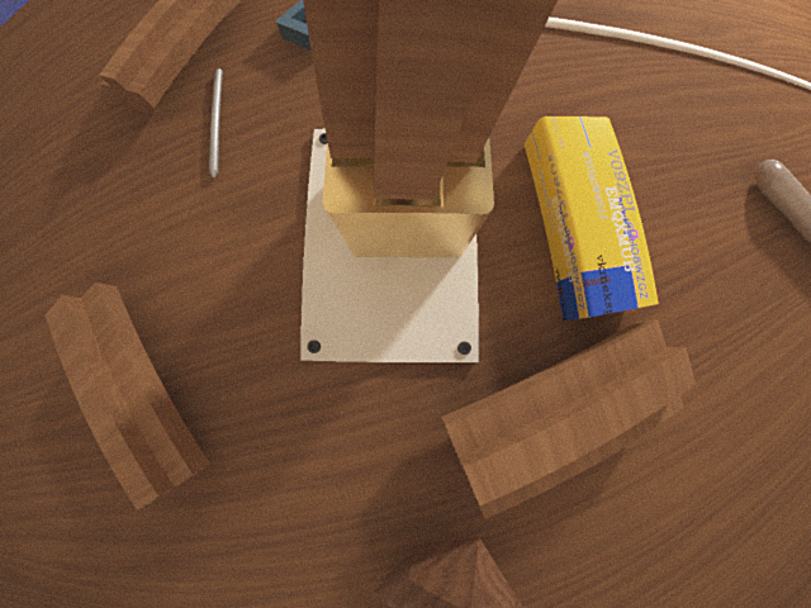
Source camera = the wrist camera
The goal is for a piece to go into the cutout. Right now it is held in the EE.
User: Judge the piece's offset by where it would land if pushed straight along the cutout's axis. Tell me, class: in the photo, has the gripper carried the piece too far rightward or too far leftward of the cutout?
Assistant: It has carried it too far leftward.
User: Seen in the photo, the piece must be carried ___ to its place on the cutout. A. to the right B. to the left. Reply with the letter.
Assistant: A
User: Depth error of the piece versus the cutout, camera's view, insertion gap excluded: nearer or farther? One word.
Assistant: nearer
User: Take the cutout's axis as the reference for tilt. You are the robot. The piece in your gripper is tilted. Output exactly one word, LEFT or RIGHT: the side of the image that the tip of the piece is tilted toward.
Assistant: LEFT
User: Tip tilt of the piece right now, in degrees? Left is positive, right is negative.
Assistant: +5°
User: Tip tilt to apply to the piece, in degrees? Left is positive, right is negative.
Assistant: -5°
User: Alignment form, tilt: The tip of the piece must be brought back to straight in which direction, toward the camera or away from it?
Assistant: The tip must be brought back 3° away from the camera.
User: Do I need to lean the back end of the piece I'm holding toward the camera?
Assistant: Yes.
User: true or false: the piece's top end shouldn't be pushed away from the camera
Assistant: true
